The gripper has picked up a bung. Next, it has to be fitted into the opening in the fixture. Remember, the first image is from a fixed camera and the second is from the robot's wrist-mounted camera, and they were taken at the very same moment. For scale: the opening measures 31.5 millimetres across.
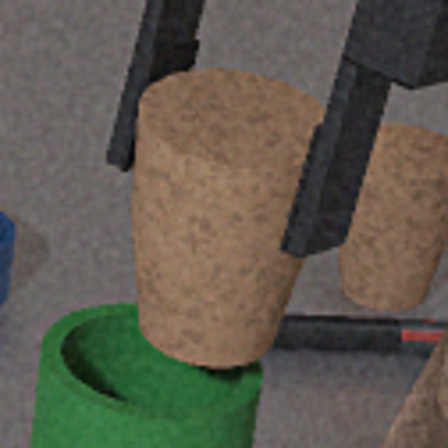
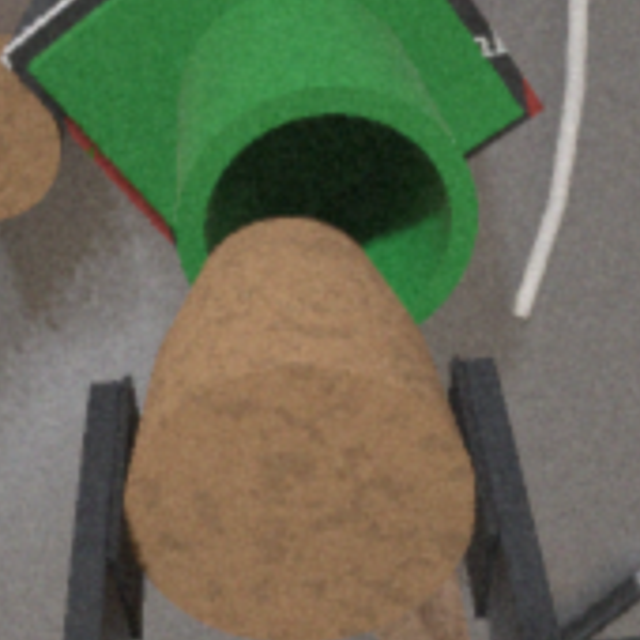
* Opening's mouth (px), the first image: [151, 359]
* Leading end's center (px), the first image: [205, 328]
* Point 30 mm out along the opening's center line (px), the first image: [170, 207]
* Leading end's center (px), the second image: [287, 303]
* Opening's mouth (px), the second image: [328, 230]
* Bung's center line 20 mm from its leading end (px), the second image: [293, 389]
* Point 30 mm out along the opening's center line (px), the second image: [360, 360]
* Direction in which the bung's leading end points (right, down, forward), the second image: [-0.07, -0.52, 0.85]
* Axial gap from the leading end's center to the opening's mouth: 0.0066 m
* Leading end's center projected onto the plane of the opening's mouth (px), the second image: [283, 277]
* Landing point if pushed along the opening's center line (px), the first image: [201, 361]
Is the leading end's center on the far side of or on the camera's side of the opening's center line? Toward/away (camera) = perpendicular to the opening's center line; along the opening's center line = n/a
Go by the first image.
Far side
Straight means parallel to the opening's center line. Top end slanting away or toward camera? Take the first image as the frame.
toward
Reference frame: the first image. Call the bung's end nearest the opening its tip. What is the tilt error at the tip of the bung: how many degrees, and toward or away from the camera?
4° away from the camera
